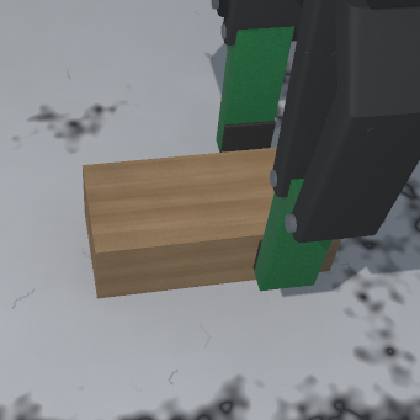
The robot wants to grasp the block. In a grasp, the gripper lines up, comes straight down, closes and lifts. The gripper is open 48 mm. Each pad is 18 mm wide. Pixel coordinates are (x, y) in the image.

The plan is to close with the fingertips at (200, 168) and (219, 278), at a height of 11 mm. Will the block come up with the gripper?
Yes.
